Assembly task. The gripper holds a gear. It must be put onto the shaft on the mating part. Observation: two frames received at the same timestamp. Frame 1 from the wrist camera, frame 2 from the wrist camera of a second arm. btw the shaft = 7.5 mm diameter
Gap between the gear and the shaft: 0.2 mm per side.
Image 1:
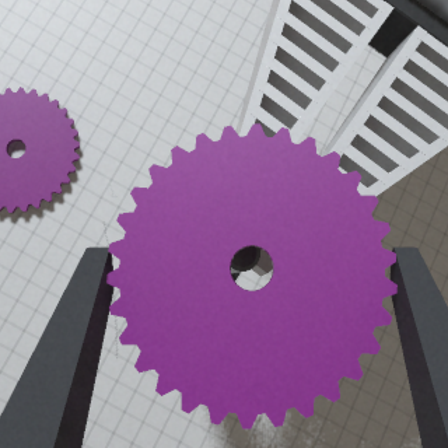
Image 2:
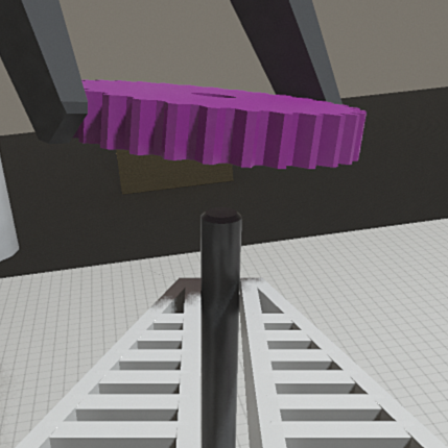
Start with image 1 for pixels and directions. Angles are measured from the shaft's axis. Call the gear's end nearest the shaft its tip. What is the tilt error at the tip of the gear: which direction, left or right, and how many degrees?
Right, 7°
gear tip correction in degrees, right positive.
-7
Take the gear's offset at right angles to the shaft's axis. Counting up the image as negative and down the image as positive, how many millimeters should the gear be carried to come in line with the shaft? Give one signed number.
-3 mm
